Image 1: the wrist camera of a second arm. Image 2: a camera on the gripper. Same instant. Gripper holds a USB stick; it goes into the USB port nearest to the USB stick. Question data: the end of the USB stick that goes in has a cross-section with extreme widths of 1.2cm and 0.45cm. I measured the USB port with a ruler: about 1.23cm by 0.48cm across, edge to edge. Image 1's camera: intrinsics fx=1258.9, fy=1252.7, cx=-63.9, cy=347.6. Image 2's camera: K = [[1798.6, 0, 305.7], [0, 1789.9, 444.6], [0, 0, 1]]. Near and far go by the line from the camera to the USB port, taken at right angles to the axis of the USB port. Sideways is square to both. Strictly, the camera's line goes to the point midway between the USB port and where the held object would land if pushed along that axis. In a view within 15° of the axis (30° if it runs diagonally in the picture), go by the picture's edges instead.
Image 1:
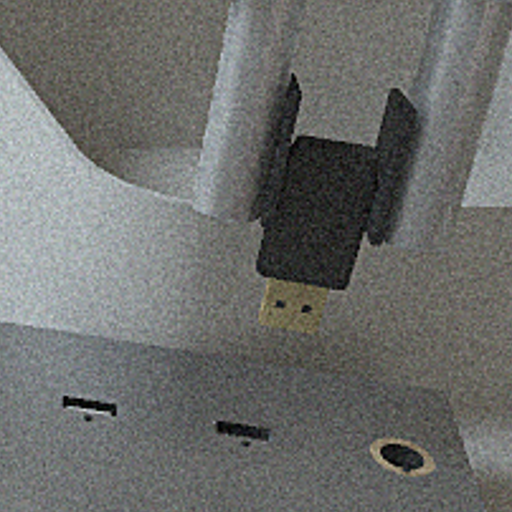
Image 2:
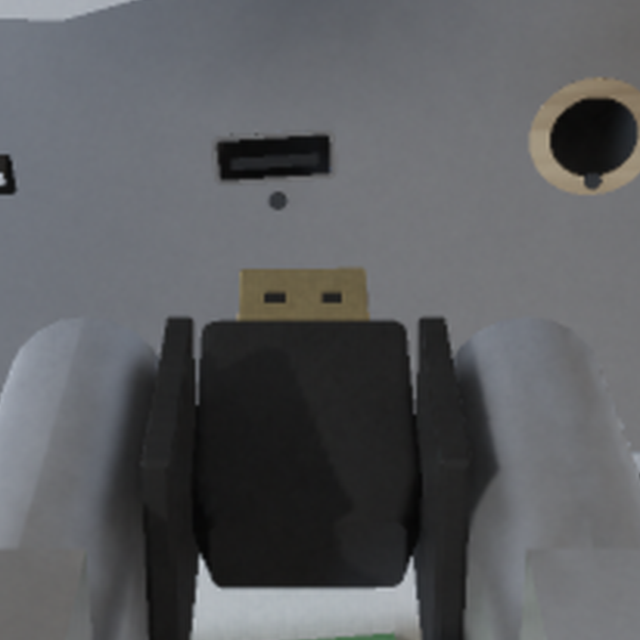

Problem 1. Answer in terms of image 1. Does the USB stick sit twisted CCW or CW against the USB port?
It sits twisted 4° CW.

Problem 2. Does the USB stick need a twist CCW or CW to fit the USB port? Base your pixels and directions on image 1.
It needs a 4° twist CCW.

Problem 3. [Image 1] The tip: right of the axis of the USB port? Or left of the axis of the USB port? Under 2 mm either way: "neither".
Right

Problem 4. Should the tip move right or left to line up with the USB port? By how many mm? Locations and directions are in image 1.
Left, 2.8 mm
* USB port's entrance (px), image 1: [244, 431]
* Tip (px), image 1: [287, 325]
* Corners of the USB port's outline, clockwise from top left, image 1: [216, 420], [271, 429], [272, 441], [216, 432]
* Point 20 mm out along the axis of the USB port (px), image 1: [264, 356]
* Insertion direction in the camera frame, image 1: [-0.09, 0.84, 0.53]
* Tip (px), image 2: [302, 287]
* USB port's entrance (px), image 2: [274, 157]
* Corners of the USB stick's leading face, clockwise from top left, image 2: [239, 267], [365, 266], [364, 306], [240, 307]
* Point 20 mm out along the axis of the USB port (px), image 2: [273, 248]
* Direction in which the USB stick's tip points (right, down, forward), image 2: [-0.01, -0.59, 0.81]
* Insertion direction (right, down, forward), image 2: [-0.01, -0.59, 0.81]
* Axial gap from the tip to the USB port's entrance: 28.3 mm
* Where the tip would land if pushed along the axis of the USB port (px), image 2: [300, 154]
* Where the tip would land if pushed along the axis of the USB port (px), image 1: [257, 432]

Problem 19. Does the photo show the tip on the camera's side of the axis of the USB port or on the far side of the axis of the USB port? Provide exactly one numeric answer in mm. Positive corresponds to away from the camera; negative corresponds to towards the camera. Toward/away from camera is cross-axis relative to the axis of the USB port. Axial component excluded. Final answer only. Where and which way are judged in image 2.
-0.4
